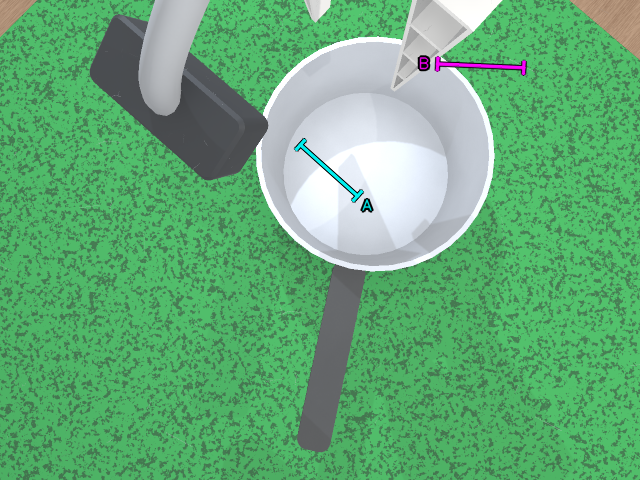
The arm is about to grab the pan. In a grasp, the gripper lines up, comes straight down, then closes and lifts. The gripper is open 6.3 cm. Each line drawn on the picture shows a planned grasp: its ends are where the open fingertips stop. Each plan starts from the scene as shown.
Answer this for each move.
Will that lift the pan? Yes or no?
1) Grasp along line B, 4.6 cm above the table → No
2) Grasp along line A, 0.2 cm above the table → No
